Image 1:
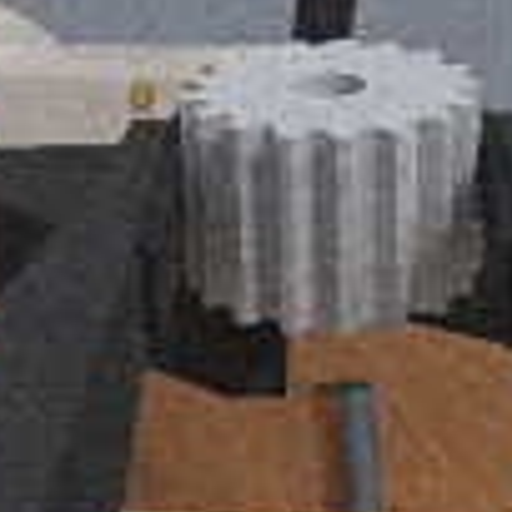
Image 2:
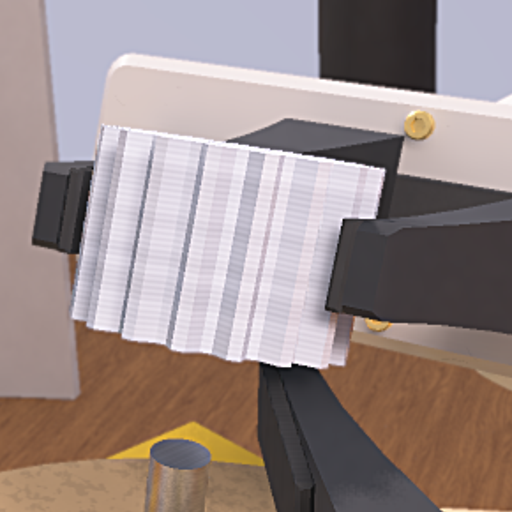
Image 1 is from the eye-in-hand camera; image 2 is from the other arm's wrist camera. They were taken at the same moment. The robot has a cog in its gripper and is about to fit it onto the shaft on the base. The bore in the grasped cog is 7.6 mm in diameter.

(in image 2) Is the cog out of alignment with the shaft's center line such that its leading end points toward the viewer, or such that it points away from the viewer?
Toward
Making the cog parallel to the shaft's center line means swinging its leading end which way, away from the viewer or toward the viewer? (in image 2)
Away
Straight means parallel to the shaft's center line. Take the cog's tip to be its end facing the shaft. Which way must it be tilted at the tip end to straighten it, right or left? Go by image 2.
right
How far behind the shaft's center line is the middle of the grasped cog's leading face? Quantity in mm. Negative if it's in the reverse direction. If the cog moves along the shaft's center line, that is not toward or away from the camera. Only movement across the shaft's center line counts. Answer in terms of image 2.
+3
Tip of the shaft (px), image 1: [341, 386]
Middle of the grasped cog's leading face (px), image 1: [332, 269]
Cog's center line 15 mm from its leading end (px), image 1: [331, 140]
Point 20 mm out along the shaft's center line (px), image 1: [325, 209]
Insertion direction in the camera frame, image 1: [0.10, 0.99, 0.05]
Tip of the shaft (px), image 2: [180, 453]
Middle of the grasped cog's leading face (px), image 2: [205, 335]
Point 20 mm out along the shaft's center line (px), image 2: [198, 295]
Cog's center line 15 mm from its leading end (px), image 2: [230, 203]
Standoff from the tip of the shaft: 14 mm
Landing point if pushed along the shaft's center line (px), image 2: [193, 441]
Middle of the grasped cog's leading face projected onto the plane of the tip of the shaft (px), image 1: [343, 392]
